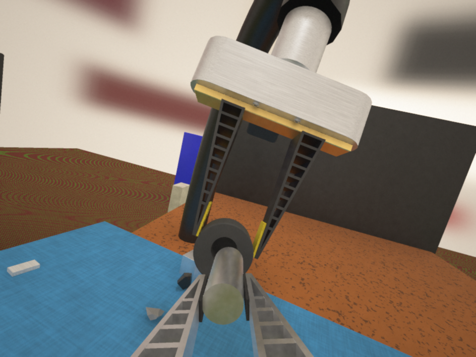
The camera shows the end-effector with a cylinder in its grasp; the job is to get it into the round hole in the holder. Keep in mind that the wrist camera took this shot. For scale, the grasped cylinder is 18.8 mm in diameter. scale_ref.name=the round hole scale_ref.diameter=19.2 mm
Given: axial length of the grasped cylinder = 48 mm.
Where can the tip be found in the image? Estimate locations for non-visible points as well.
[228, 261]
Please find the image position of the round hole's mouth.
[224, 250]
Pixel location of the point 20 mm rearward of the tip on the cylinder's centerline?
[226, 275]
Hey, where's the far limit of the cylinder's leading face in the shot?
[228, 275]
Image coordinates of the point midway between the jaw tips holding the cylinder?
[225, 282]
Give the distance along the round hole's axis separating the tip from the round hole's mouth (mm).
14.4 mm
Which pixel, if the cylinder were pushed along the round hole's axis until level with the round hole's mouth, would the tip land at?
[228, 253]
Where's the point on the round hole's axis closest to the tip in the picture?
[223, 257]
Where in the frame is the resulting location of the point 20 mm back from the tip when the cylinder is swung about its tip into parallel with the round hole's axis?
[228, 274]
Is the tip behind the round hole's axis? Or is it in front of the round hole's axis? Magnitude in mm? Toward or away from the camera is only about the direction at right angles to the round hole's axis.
Behind, 2.4 mm
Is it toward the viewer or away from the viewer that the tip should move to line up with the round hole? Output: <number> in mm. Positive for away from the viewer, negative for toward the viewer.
-2.4
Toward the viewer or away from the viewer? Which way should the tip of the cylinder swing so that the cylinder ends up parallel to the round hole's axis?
Away
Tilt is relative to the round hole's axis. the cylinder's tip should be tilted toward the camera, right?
no
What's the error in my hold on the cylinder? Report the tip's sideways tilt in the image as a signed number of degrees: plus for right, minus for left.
3°
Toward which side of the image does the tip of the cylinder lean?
Right
